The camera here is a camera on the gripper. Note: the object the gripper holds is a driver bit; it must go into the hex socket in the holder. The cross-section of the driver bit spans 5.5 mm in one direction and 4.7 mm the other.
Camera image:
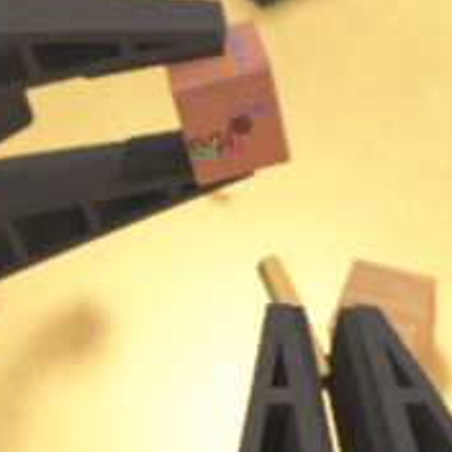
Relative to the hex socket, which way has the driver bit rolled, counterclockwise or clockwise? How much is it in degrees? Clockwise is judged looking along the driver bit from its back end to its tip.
Can't tell exactly from this view: somewhere between 20° clockwise and 10° counterclockwise. A closer look or another angle would help.
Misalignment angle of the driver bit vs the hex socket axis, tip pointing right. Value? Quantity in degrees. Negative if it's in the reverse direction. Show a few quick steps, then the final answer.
Tip at x=268, y=264
30 mm back along its center line: x=318, y=375
If it were straight, that would be at x=298, y=380
The difference has a component of 21.3 px right
At about 6.02 px/mm, that's 21.3 / 6.02 = 3.5 mm
Its back end leans asin(3.5 / 30) = 7° that way, so its tip points left
Final answer: -7
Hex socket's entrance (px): x=241, y=126
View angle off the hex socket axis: 33°
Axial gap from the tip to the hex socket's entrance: 48.8 mm
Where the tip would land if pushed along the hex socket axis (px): x=231, y=128
